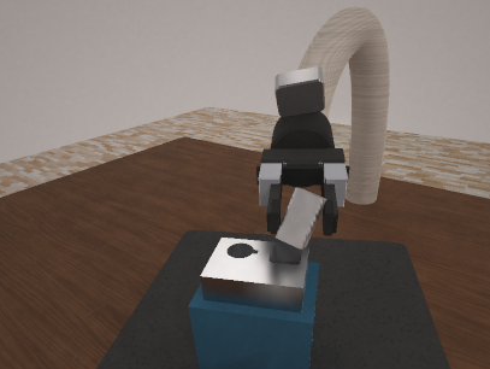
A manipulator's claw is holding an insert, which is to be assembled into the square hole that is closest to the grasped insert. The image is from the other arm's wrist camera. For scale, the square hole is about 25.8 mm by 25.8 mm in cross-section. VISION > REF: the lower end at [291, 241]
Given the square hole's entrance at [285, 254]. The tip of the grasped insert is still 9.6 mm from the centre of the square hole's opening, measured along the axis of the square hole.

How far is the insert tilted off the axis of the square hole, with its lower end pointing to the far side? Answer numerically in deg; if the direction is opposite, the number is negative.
-20
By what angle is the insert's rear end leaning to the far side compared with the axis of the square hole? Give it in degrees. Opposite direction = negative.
20
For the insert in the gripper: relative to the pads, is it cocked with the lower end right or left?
Left
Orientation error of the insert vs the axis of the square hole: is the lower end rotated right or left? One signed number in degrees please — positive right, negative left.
-21
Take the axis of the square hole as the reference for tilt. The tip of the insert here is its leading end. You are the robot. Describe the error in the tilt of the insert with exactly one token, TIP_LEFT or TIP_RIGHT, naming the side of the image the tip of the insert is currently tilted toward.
TIP_LEFT
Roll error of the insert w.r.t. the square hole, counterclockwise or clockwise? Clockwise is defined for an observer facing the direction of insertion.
Clockwise
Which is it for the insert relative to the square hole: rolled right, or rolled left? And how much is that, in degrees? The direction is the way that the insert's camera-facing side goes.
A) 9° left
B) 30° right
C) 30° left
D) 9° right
A
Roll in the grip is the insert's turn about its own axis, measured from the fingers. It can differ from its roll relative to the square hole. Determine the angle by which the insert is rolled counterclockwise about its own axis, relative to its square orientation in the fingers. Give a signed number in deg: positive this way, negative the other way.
-11
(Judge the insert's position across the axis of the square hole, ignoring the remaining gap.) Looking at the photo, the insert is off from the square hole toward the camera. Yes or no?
No
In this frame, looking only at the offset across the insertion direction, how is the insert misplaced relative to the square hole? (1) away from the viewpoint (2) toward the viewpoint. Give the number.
1
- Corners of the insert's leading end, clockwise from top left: [274, 237], [280, 233], [307, 245], [302, 250]
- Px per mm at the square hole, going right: 1.2
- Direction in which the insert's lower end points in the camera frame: [-0.36, 0.90, 0.26]
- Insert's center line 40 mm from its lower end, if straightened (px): [292, 197]
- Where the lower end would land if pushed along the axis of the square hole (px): [290, 251]
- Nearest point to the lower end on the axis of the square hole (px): [286, 245]
